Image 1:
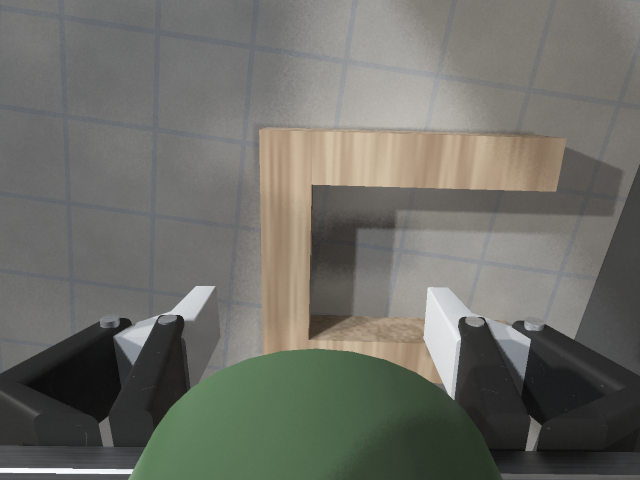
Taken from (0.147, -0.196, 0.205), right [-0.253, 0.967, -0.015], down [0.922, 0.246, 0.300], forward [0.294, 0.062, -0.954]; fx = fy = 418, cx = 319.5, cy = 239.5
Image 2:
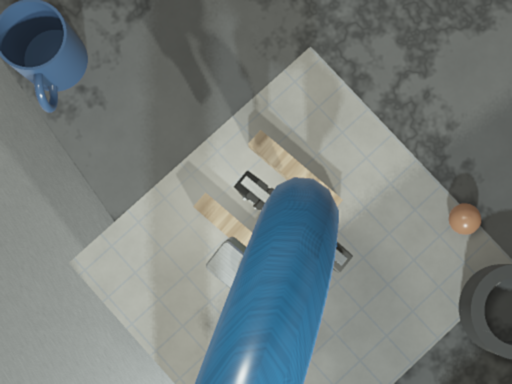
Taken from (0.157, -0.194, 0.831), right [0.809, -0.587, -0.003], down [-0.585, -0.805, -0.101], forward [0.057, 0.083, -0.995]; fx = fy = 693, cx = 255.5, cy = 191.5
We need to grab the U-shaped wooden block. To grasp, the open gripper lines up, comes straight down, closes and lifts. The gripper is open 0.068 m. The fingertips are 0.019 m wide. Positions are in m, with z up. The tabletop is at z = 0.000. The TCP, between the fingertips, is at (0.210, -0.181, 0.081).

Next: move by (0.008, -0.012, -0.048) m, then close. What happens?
The fingers miss it, and close on air.

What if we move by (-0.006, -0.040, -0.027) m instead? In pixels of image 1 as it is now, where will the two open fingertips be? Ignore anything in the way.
(136, 242) and (314, 242)

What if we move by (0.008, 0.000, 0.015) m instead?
(201, 357) and (428, 359)

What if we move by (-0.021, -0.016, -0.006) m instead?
(185, 236) and (394, 237)
